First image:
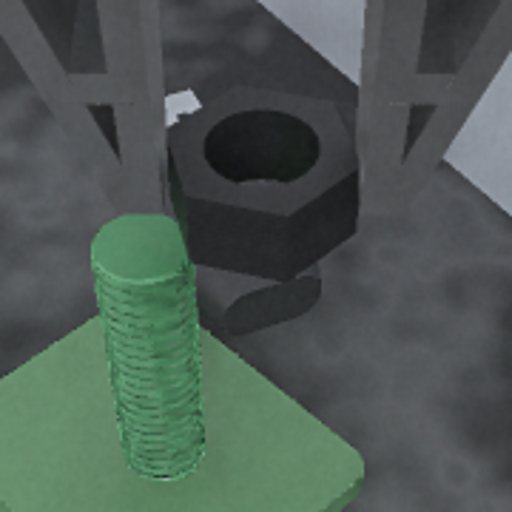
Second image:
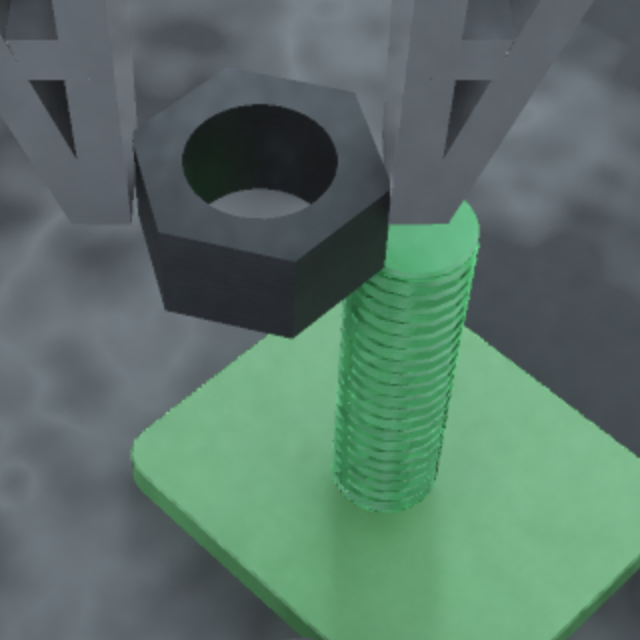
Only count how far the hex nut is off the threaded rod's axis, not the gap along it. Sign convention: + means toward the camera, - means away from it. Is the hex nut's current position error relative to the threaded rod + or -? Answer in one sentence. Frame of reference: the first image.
The error is -.
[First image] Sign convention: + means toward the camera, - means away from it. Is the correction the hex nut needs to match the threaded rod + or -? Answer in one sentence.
The correction is +.
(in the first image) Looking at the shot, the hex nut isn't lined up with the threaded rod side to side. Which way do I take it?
Left
